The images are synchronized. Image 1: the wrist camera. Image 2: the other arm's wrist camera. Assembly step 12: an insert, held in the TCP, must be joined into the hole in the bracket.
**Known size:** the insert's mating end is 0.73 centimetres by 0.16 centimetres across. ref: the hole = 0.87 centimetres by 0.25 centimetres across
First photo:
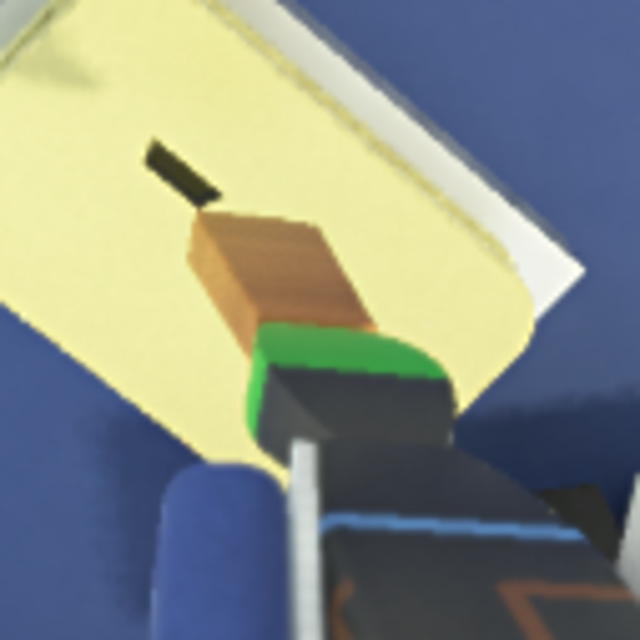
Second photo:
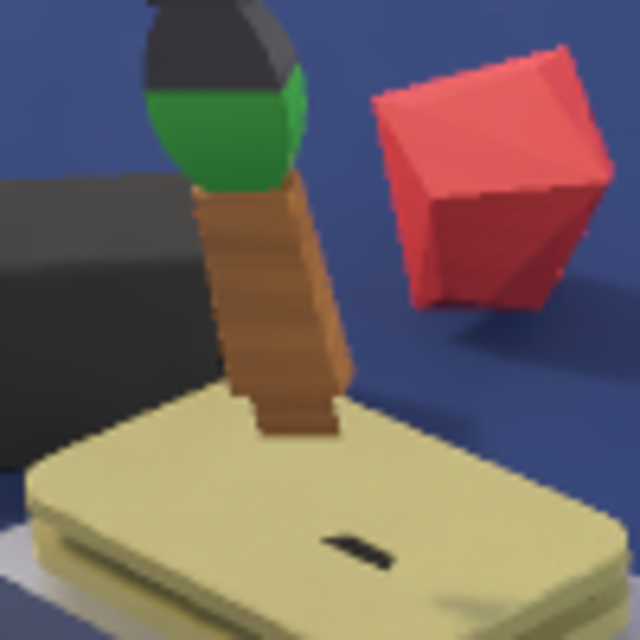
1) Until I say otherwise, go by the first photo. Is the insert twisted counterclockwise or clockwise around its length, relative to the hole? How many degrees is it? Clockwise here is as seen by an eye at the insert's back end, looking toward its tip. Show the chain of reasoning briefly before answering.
Across its tip, its midline runs from [196, 218] to [284, 227]
Matched to the hole, that would run from [207, 195] to [273, 249]
So it's rolled about 32° counterclockwise
Answer: counterclockwise, 32 deg

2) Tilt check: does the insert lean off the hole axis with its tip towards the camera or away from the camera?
away

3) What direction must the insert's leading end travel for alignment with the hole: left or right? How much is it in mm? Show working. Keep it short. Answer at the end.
Tip at [240, 222], hole at [179, 176]
Gap along the axis ≈ 12.2 mm
Pushed straight in, it lands at [227, 158]
Its miss has a component of 49.6 px right
Scale that way ≈ 11.71 px/mm
Offset = 49.6 / 11.71 = 4.2 mm
Answer: left, 4.2 mm

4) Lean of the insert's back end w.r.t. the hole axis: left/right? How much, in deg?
right, 7 deg

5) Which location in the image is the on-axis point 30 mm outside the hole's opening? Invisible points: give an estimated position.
[205, 362]

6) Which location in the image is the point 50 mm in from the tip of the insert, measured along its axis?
[434, 543]

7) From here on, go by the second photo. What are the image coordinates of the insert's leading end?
[303, 433]

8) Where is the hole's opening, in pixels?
[362, 550]

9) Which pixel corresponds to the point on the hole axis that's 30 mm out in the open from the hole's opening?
[339, 233]

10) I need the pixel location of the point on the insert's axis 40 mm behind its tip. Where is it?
[207, 14]

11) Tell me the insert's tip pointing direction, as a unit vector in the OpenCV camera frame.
[0.11, 0.83, 0.54]

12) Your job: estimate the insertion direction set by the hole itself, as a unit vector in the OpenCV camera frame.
[0.01, 0.90, 0.43]

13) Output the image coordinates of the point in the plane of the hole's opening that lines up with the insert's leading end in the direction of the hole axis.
[313, 559]

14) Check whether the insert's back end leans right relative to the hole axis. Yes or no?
no

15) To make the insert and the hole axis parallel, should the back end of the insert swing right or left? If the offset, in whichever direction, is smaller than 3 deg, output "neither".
right

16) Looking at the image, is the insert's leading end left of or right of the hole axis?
left
